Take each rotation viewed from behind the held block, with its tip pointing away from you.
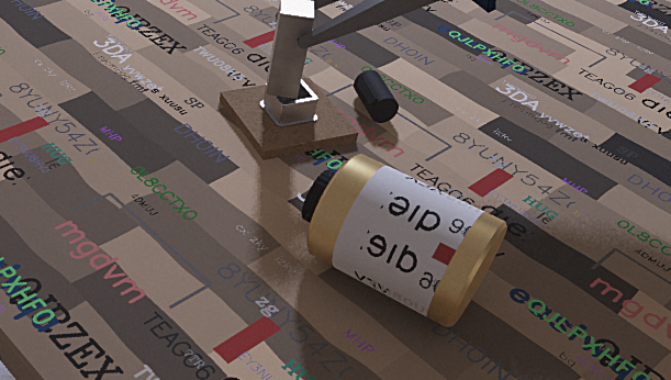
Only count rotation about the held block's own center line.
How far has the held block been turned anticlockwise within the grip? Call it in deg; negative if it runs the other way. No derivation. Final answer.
-27.7
